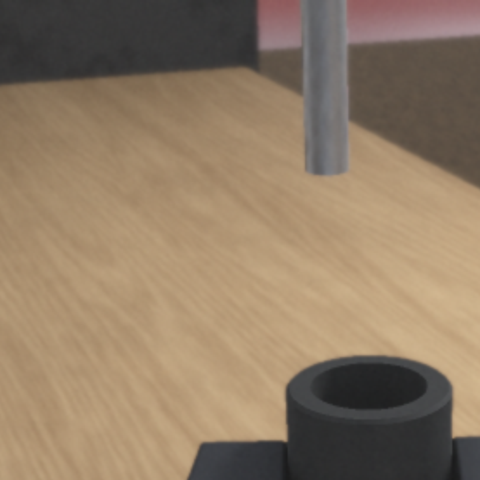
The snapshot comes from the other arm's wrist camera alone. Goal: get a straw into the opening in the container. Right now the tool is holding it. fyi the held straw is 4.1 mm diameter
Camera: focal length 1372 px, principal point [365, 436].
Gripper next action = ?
Shift the straw 4 mm right and 5 mm to the far side. Then push it straight in.

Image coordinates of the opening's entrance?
[369, 385]

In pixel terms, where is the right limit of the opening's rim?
[427, 384]

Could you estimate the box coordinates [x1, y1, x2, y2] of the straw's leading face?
[305, 164, 348, 175]

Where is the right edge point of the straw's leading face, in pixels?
[349, 169]

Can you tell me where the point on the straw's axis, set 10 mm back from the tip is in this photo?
[324, 59]

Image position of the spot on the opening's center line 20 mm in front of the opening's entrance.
[367, 195]

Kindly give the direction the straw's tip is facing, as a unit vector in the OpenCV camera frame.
[0.01, 0.90, 0.44]

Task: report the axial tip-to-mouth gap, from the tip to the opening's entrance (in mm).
24 mm

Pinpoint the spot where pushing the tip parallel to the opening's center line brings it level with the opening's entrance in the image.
[332, 404]

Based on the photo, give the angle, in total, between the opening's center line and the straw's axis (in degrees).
0°

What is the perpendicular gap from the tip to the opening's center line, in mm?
6 mm
